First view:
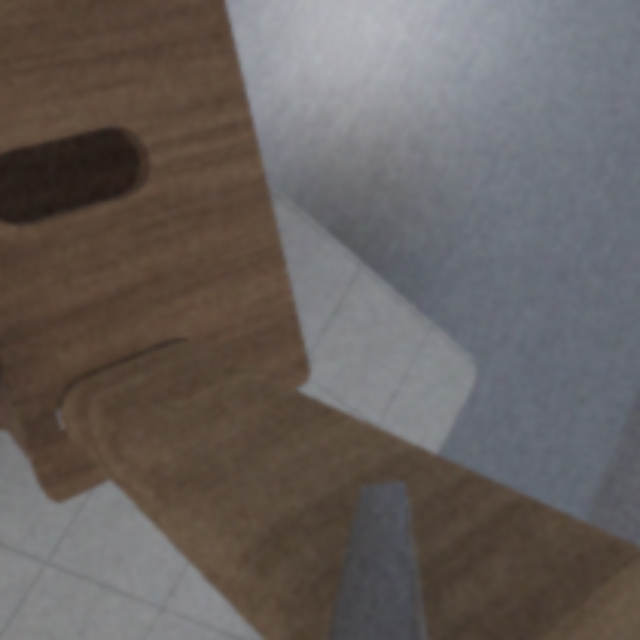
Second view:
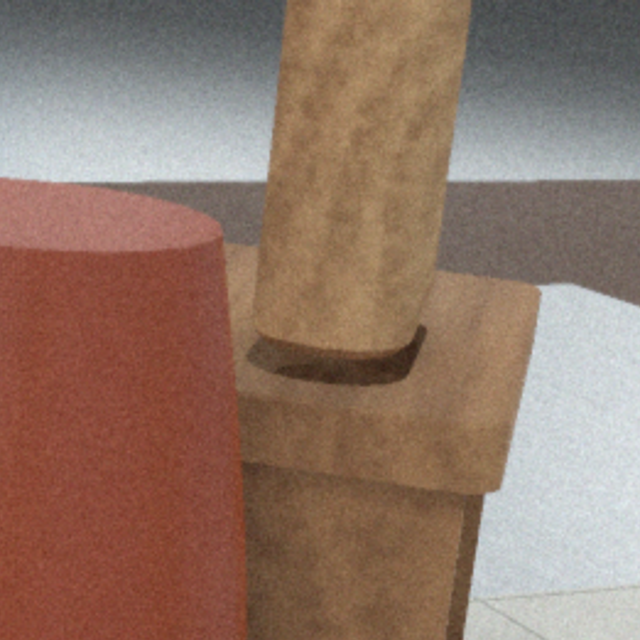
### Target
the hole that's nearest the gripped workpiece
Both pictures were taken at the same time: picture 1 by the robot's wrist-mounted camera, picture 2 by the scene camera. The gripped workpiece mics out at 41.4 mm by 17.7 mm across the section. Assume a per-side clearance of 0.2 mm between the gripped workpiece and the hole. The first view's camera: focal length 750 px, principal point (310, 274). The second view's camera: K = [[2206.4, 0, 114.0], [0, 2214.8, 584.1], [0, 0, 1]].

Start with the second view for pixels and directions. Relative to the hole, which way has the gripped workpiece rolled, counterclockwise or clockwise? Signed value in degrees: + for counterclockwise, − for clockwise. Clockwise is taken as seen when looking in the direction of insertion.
0.0
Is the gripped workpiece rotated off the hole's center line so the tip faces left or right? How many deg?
0.0 degrees
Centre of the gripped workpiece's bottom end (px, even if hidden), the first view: (138, 390)
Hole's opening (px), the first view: (134, 388)
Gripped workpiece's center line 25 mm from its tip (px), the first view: (176, 416)
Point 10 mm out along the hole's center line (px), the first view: (149, 397)
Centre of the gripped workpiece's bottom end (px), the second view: (343, 319)
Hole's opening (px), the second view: (340, 342)
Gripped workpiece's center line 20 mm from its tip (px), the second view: (365, 144)
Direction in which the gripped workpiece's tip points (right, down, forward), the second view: [-0.09, 0.94, 0.34]
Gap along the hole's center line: 3 mm
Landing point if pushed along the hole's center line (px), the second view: (340, 342)
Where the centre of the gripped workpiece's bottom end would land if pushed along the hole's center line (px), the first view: (134, 388)
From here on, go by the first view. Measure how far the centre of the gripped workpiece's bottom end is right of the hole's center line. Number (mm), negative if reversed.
0
